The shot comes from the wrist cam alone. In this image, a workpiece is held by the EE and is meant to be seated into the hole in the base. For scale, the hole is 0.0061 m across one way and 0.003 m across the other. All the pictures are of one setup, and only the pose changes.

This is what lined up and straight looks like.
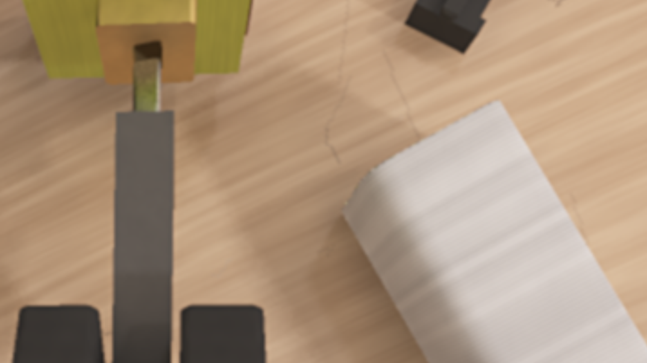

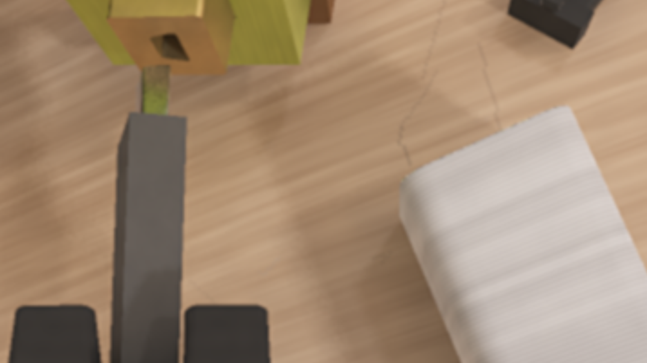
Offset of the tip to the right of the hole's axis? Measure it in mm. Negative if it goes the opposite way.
-1.2

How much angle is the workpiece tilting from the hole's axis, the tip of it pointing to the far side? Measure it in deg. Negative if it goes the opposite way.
5

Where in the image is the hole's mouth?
(169, 47)

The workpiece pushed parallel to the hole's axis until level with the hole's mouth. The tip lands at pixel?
(156, 51)

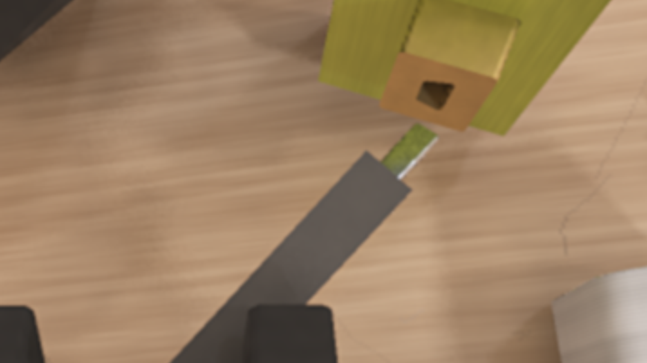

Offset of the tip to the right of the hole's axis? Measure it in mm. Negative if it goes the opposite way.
0.4

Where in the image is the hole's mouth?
(433, 94)

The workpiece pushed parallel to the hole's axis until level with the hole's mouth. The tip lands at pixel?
(446, 74)

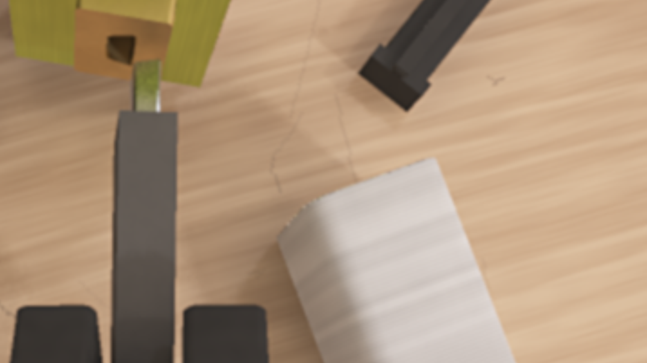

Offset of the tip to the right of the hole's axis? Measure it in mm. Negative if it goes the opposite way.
2.8

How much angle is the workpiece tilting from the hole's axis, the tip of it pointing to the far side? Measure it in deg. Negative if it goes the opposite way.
-1

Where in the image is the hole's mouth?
(120, 49)

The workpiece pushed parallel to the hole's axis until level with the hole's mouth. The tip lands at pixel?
(148, 47)

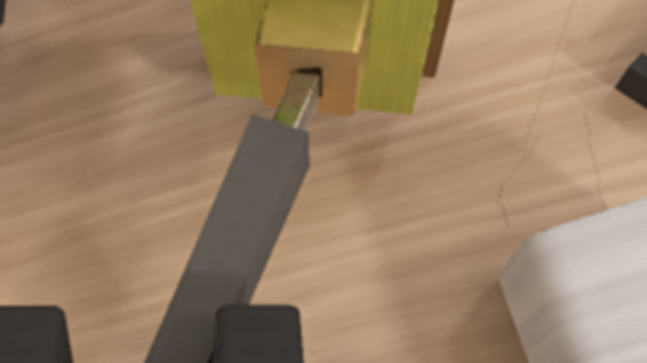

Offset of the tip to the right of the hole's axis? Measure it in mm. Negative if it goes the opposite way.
0.0

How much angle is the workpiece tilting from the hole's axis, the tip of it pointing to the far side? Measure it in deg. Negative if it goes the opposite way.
-2

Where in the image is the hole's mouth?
(307, 81)

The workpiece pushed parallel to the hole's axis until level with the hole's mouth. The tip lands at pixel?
(307, 81)

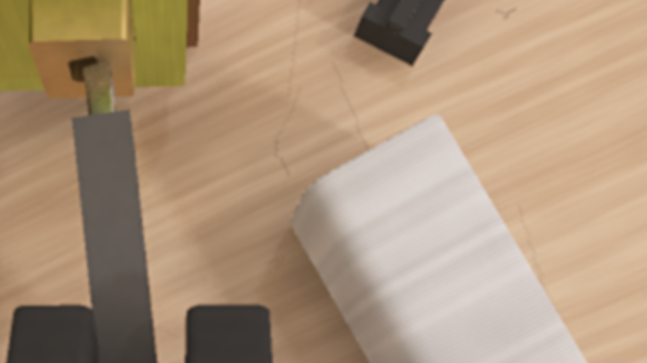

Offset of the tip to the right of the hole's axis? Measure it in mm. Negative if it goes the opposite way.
1.4

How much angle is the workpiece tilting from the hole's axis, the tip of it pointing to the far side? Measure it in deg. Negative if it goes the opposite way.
0

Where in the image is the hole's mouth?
(84, 71)

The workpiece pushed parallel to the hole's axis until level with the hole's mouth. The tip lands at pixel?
(98, 71)

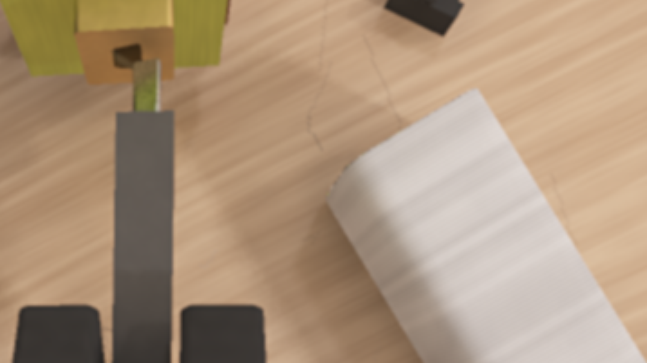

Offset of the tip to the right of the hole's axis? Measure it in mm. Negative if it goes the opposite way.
2.0

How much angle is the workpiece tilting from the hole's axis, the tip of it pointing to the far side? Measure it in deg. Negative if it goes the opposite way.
2

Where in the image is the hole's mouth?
(127, 57)

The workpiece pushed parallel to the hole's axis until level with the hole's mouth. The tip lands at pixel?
(147, 53)

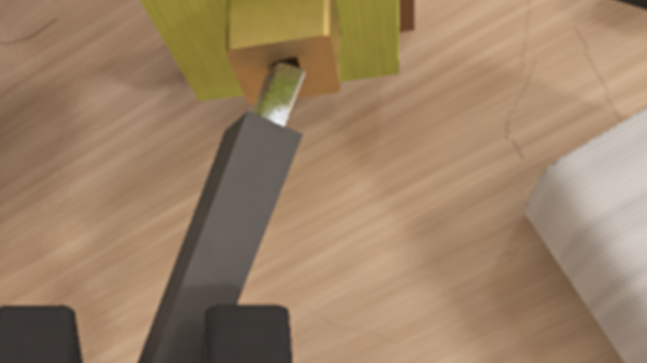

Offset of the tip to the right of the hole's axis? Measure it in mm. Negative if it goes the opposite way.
-0.1

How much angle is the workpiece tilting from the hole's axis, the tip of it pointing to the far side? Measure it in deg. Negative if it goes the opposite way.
-3

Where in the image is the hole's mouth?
(285, 72)

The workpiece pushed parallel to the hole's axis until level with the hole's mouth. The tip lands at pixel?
(284, 64)
